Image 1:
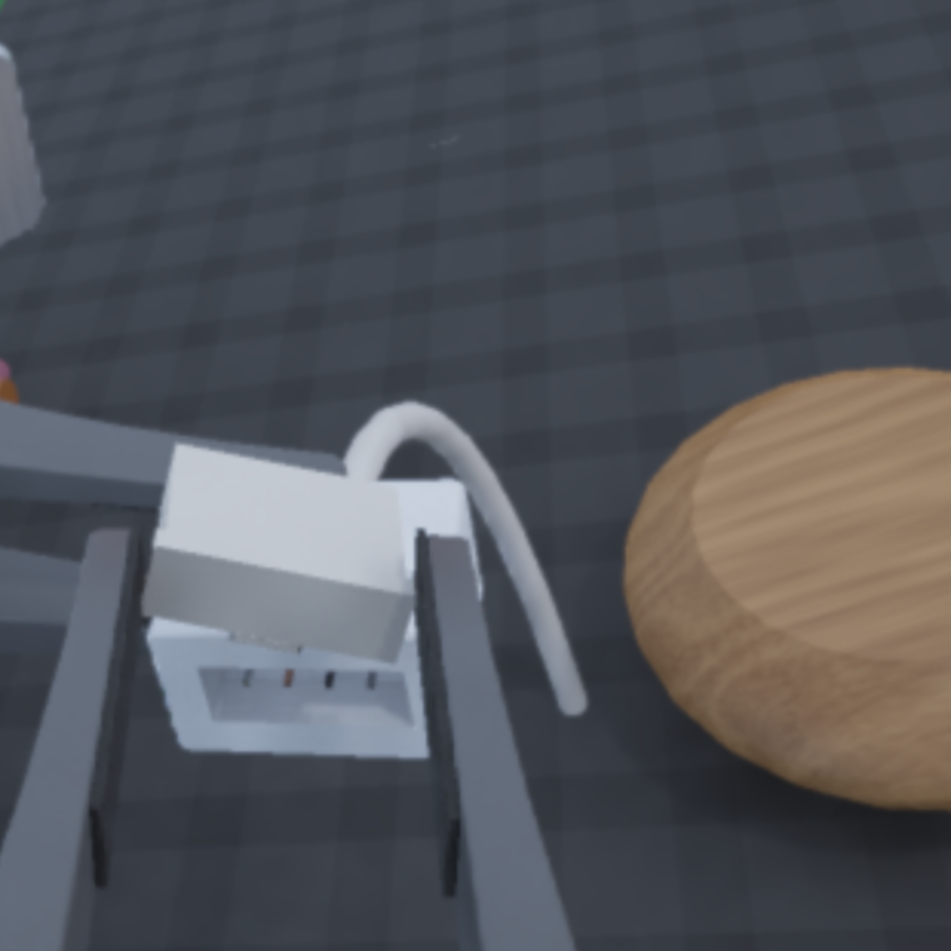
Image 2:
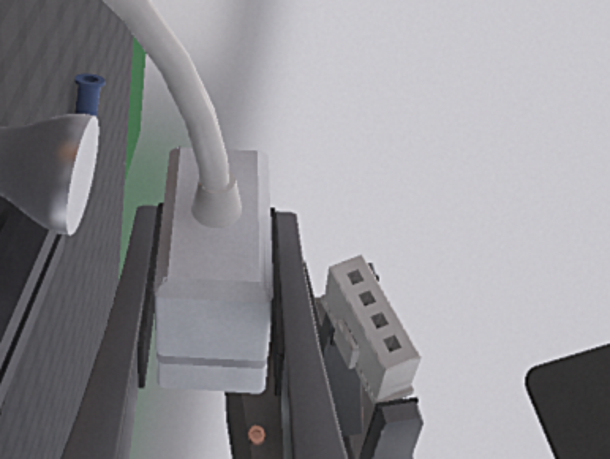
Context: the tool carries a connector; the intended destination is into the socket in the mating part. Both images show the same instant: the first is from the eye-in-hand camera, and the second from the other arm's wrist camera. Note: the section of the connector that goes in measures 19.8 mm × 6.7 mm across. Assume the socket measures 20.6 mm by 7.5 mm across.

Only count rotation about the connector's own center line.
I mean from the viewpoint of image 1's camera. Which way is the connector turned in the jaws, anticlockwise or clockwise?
clockwise
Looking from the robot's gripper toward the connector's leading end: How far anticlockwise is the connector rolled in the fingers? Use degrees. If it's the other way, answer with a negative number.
-12.7
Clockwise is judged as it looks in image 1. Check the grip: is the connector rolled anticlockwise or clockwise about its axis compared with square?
clockwise
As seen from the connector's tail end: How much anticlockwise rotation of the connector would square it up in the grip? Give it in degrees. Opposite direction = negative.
12.7
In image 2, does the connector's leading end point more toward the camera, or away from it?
toward
